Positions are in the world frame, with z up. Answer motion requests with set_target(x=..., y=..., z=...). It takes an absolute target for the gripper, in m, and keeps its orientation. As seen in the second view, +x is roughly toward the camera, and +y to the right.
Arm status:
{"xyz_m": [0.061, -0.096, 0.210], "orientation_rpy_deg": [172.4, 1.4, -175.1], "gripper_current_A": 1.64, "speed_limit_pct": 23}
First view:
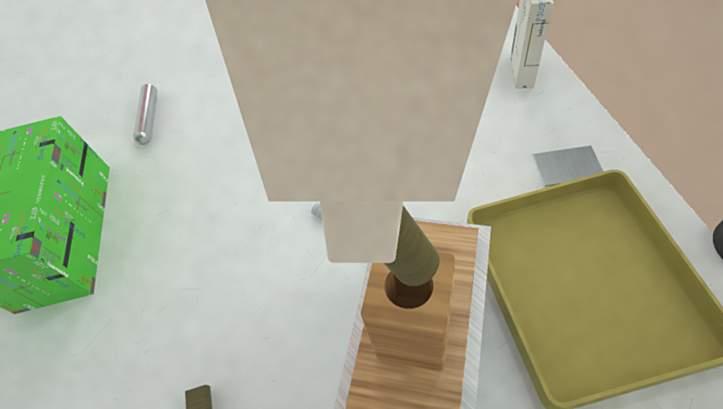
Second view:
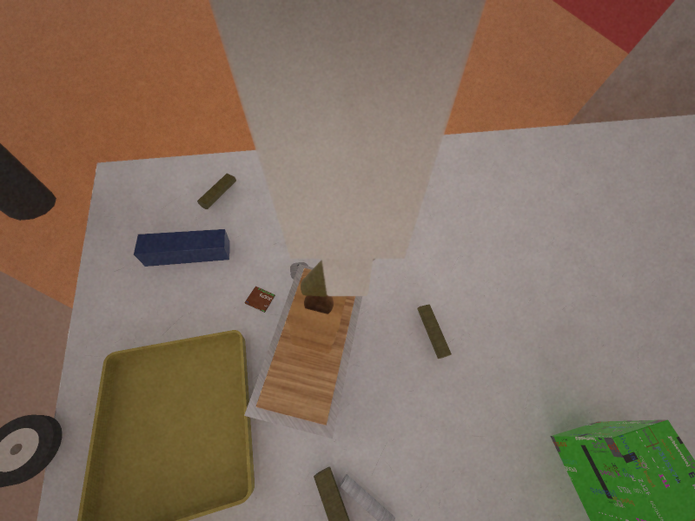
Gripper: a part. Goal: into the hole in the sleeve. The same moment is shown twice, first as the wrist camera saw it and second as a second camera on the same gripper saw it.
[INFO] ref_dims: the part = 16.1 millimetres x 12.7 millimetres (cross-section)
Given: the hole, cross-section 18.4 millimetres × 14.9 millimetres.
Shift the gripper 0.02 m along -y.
set_target(x=0.061, y=-0.116, z=0.210)

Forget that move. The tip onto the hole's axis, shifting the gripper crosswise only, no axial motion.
set_target(x=0.061, y=-0.092, z=0.210)
